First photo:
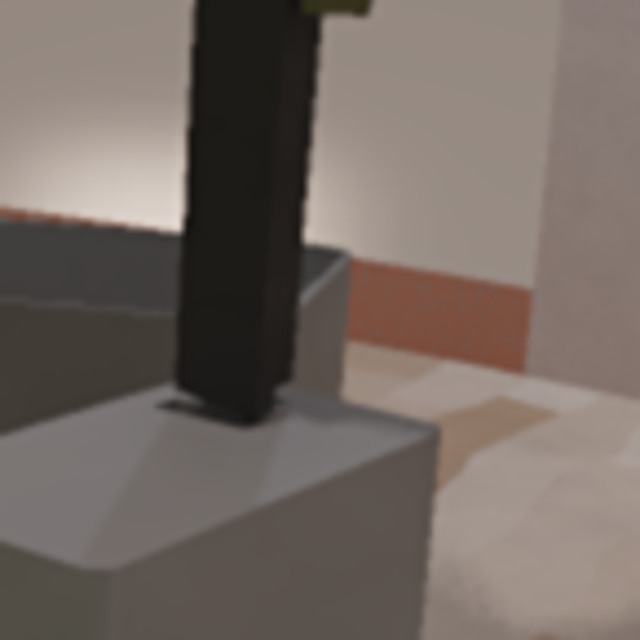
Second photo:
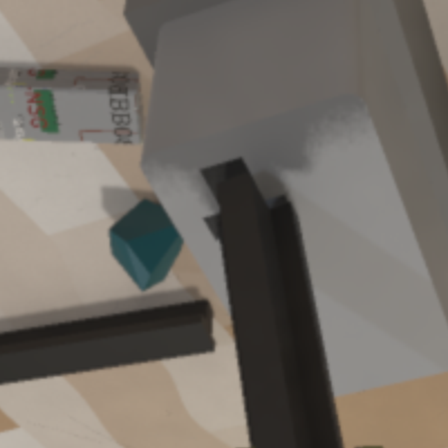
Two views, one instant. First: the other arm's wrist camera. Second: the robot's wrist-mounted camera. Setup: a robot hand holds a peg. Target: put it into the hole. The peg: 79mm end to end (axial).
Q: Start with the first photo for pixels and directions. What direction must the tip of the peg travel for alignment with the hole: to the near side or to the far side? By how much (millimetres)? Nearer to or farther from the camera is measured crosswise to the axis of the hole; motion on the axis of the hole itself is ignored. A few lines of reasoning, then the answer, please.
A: The first photo: tip at [245, 389], hole at [232, 406]
The second photo: tip at [247, 204], hole at [238, 197]
Let g be the gap along the axis, d the offset away from the first photo's camera, and s the offset to the right in the first photo
s ≈ 1.6 mm
In the first photo it looks 2.2 mm out along the axis: 0.96 g + 0.28 d = 2.2
In the second photo it looks 1.5 mm across the axis (right is positive): -0.88 d + 0.48 s = 1.5
Solving: g = 2.5 mm, d = -0.8 mm
Answer: Far side, 0.8 mm
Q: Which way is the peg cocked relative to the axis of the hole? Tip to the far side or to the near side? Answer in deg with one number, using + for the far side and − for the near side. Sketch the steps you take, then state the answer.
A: If it were straight, the peg would be seen about 75° from end-on
It's seen about 64° from end-on
Its back end leans 75 - 64 = 11° to the near side, so its tip points to the far side
Answer: 11
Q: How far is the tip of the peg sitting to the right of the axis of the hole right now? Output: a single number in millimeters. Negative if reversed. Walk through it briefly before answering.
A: Tip at [245, 389], hole at [232, 406]
Gap along the axis ≈ 2.5 mm
Pushed straight in, it lands at [244, 408]
Its miss has a component of 12.5 px right
Scale that way ≈ 7.87 px/mm
Offset = 12.5 / 7.87 = 1.6 mm
Answer: 1.6
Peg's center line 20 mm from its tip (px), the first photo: [255, 240]
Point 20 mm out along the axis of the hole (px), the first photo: [240, 251]
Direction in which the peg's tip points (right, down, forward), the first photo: [-0.08, 0.81, 0.58]
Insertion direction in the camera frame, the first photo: [-0.06, 0.90, 0.43]
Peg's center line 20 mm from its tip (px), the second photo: [263, 301]
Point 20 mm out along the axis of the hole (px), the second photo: [233, 286]
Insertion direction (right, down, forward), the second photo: [0.00, -0.82, 0.58]
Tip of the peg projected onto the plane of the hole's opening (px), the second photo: [248, 193]
